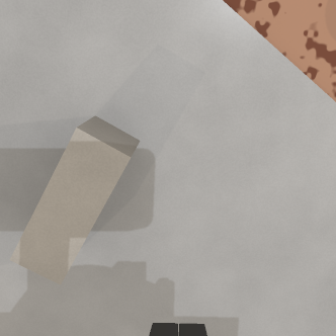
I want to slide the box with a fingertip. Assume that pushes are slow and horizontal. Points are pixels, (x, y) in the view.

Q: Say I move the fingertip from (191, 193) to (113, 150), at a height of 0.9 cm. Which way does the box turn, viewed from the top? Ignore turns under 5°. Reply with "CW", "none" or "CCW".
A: CCW

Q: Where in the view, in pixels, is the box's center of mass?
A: (78, 197)

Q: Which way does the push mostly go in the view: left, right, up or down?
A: left
